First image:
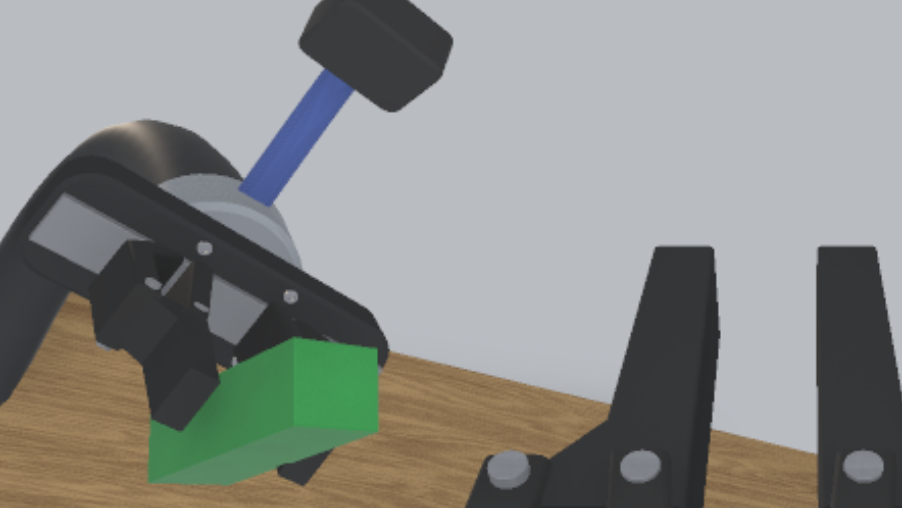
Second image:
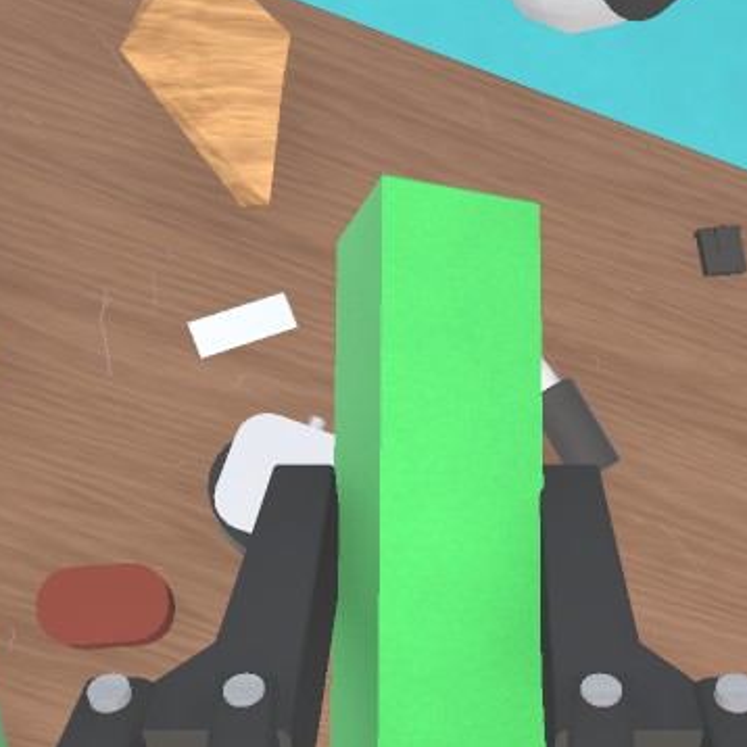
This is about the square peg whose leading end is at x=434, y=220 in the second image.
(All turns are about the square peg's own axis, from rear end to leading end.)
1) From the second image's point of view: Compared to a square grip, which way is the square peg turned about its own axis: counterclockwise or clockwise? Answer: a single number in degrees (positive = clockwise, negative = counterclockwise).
22
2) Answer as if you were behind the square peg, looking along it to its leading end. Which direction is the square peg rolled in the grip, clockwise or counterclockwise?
clockwise
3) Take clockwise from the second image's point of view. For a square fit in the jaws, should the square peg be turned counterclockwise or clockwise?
counterclockwise
